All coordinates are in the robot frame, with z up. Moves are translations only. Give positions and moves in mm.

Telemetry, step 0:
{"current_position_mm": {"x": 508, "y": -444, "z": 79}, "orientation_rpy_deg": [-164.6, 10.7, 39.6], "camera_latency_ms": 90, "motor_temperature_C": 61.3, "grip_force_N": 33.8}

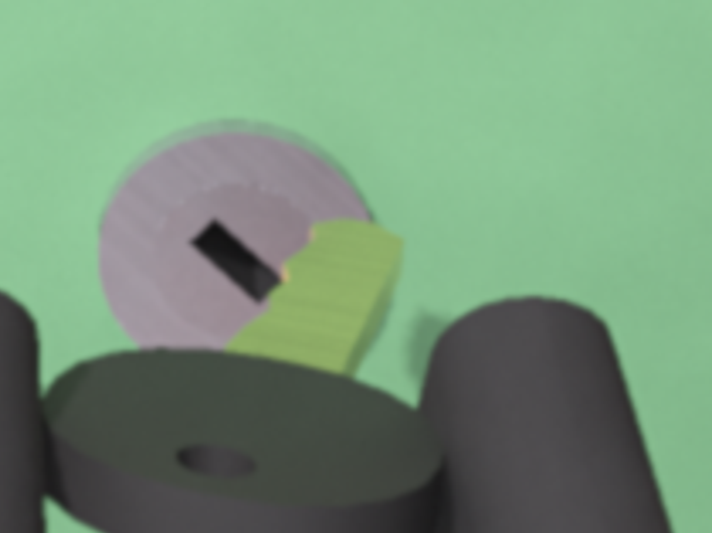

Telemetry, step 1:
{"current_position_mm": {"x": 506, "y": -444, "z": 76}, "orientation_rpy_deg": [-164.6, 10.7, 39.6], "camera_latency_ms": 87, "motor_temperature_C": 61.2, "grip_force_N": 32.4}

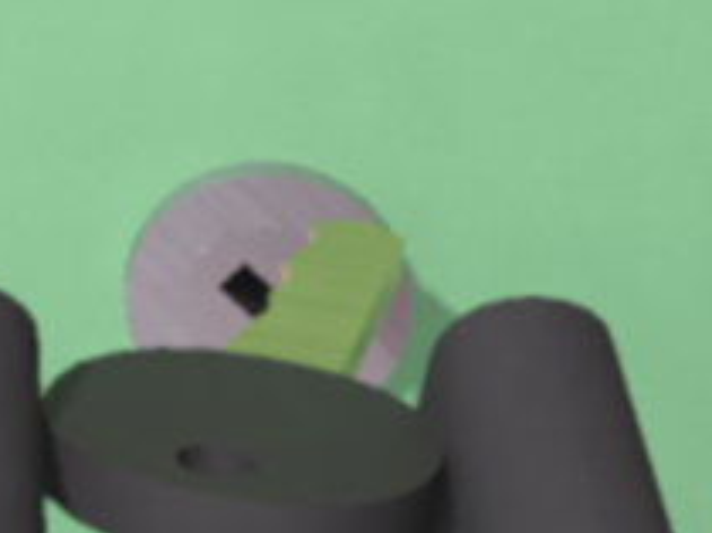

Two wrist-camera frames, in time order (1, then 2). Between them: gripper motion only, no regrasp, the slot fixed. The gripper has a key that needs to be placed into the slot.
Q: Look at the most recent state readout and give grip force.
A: 32.4 N
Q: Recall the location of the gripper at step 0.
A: {"x": 508, "y": -444, "z": 79}
